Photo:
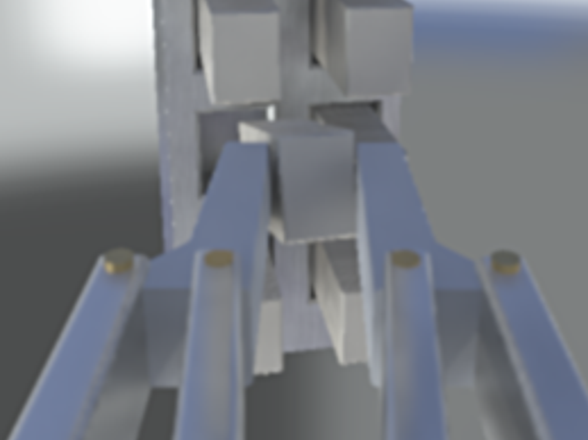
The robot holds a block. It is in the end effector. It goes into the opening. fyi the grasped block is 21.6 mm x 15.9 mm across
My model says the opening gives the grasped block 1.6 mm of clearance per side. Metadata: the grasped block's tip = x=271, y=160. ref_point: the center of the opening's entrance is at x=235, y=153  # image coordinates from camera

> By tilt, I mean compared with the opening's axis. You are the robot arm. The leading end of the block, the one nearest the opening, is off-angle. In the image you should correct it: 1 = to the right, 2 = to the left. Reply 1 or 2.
1
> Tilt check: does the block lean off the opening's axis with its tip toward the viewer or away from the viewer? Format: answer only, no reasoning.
away
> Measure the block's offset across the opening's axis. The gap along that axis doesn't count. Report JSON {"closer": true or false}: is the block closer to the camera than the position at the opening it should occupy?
{"closer": true}
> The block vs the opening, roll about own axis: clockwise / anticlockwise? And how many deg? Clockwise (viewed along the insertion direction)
anticlockwise, 0.3°
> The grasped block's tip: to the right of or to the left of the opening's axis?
right
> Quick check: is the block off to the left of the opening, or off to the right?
It's off to the right.
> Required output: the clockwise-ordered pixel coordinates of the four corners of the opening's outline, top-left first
x=199, y=113, x=268, y=110, x=269, y=192, x=202, y=197
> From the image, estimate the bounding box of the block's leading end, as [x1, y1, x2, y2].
[241, 119, 301, 202]
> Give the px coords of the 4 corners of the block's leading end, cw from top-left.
x=241, y=124, x=297, y=119, x=301, y=197, x=246, y=202
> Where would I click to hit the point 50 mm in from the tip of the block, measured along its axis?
x=317, y=186
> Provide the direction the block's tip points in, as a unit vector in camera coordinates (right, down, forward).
[-0.24, -0.02, 0.97]
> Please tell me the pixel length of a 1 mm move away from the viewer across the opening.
3.3
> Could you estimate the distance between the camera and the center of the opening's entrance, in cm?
23.2 cm
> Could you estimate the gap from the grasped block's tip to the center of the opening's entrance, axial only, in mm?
14.8 mm
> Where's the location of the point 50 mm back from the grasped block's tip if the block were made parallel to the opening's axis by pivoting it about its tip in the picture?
x=305, y=253
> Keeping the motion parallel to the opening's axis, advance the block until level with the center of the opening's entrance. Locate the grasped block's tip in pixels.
x=264, y=140
